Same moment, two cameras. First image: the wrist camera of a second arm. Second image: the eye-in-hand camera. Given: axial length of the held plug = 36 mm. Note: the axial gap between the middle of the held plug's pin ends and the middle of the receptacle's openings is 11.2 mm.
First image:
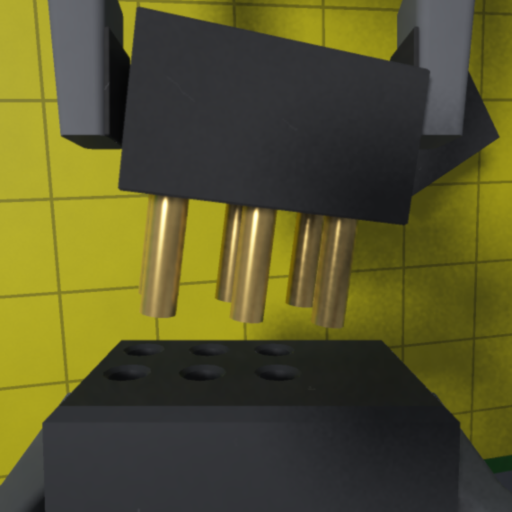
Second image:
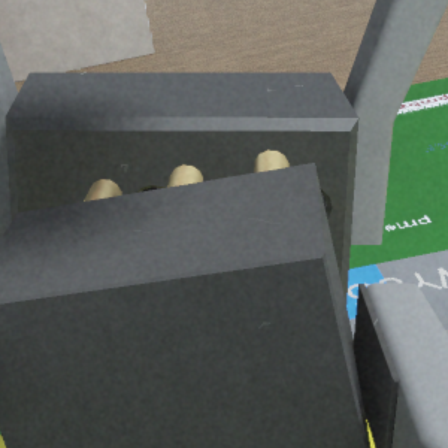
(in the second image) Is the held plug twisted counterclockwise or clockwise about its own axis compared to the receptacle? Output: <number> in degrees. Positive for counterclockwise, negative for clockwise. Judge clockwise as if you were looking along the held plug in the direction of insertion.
14
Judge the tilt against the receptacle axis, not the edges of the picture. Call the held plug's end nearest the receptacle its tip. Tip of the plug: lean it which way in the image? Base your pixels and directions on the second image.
Left
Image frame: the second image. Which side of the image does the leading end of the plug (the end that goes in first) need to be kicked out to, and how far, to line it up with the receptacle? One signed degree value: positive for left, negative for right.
7°
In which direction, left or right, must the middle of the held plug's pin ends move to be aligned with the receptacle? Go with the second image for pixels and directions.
Right
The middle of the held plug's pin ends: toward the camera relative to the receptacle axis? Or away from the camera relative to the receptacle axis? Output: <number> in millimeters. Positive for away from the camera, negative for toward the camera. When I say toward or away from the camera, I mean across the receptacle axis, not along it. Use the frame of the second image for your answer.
-10.5
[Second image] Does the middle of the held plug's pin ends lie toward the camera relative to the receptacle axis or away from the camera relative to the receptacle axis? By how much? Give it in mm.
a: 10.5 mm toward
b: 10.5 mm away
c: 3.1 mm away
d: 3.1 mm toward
a
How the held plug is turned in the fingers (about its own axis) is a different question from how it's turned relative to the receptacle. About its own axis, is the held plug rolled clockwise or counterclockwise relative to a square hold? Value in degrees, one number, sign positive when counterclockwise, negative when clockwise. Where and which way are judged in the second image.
14
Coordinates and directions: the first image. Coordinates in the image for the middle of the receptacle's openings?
(205, 360)
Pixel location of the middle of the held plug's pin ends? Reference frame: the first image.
(237, 308)
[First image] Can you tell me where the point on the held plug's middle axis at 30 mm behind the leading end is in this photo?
(262, 105)
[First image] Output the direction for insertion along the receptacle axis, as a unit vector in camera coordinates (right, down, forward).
[0.00, 1.00, 0.07]
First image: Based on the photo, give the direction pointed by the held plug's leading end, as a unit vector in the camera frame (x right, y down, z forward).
[-0.12, 0.99, 0.07]
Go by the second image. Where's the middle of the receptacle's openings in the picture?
(230, 241)
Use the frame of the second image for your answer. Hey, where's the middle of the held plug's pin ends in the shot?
(196, 218)
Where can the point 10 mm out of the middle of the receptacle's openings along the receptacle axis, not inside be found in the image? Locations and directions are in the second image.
(234, 276)
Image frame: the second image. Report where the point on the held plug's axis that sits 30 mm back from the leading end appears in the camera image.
(170, 355)
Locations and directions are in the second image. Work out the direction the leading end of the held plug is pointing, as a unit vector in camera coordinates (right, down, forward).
[0.15, -0.26, 0.95]
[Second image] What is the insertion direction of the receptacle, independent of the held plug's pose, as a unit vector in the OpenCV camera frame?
[0.03, -0.26, 0.96]
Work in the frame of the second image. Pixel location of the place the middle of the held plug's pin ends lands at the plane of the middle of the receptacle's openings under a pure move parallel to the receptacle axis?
(194, 183)
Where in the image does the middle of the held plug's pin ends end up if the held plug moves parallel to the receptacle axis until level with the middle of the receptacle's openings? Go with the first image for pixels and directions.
(237, 381)
